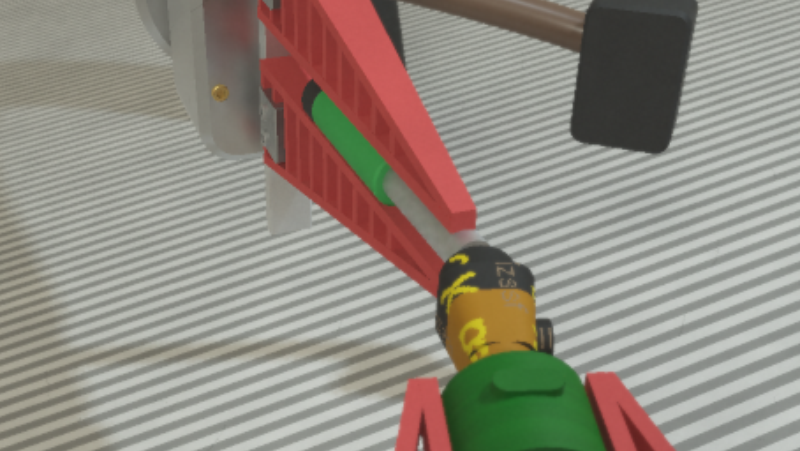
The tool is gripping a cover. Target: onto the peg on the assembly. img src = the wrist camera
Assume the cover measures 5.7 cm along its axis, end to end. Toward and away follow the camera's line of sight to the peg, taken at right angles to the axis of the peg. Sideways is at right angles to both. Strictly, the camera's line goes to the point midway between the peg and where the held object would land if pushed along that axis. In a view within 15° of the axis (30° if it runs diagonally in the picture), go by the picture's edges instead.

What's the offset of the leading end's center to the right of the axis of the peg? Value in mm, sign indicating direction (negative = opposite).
-1.5
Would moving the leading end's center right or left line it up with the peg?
right
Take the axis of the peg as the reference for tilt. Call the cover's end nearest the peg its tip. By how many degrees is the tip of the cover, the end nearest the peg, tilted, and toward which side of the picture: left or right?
16° to the right
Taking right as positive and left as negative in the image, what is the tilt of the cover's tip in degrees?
16°
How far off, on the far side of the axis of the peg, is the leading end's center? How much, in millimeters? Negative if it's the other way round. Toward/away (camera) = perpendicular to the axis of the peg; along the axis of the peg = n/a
-1.2
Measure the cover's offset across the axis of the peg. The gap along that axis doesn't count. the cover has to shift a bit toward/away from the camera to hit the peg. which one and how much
away, 1.2 mm
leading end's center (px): (477, 276)
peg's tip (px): (473, 261)
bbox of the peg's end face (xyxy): [452, 240, 494, 281]
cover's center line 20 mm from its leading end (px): (494, 344)
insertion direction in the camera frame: [-0.30, -0.50, 0.81]
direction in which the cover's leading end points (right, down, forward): [-0.04, -0.62, 0.79]
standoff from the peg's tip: 5.9 mm
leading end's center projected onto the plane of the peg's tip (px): (464, 262)
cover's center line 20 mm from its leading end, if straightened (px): (525, 331)
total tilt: 16°
